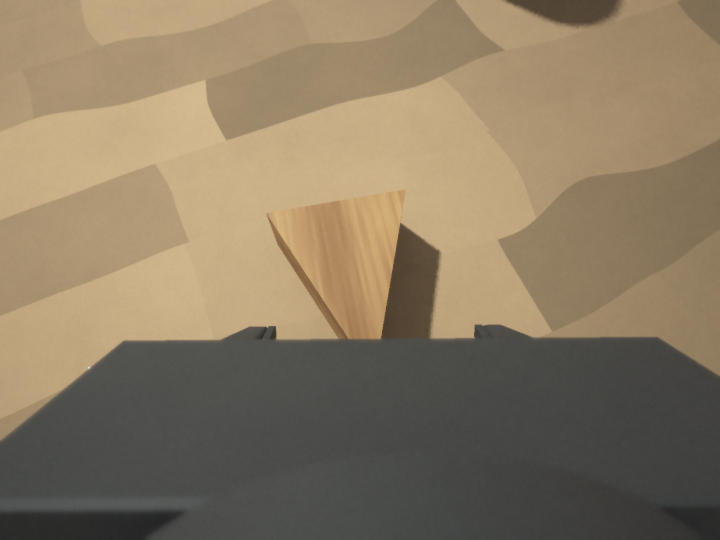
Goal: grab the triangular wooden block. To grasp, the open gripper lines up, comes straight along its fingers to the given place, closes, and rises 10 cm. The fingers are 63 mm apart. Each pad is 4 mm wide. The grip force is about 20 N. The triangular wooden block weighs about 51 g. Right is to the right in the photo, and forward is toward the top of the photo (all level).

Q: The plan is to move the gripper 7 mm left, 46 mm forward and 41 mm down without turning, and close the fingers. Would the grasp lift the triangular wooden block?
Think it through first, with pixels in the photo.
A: Open fingertips: (283, 258) and (424, 257)
Their height above the table: 28 mm
Way in: clear.
The fingers overlap it by 5 mm from their tips.
Width at the pads: 43 mm
Once gripped, the pads press on it about 20° from head-on.
Weight: about 51 g
Center of mass: (348, 267)
The pads can hold that.
Answer: Yes

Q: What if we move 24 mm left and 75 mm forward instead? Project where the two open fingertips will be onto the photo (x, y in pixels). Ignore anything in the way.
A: (229, 146) and (390, 145)

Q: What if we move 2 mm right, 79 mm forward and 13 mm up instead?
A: (293, 112) and (465, 111)

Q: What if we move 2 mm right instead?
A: (283, 331) and (480, 330)
